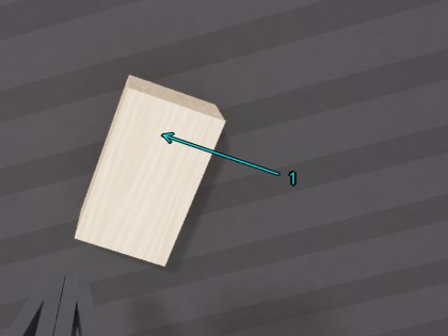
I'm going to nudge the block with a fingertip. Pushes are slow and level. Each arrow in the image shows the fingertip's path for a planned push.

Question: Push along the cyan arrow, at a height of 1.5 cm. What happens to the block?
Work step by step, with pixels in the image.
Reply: The push goes from [278, 174] to [163, 135].
In the image, it goes mostly left.
The center of mass is at [146, 169]. Projected to the push's height, it's at [147, 175].
The push's line passes above the center of mass.
Pushing left, above the center of mass, turns it counterclockwise.
Answer: It slides, and turns counterclockwise by about 30° (seen from above).
